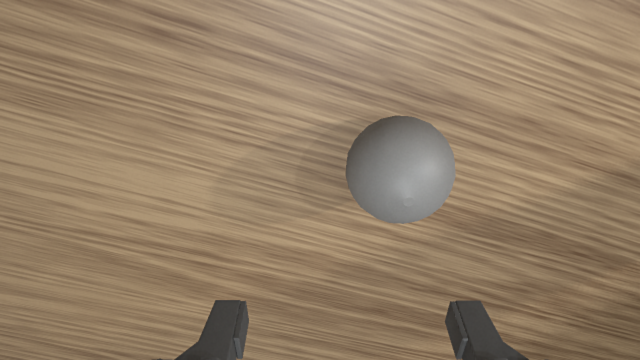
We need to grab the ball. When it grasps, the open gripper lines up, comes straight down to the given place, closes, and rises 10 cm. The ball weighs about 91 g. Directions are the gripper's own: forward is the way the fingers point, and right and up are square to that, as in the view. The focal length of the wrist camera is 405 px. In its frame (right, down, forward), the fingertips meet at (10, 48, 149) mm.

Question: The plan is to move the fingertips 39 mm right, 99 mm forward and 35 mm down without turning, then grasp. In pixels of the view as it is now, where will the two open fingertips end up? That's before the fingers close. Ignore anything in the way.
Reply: (340, 216) and (458, 216)

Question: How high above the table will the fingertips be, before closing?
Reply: 49 mm

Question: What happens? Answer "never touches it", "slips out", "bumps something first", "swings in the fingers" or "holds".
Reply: slips out

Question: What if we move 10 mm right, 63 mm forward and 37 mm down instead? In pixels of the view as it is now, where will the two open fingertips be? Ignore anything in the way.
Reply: (290, 260) and (423, 260)

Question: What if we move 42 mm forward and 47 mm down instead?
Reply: (268, 302) and (409, 302)
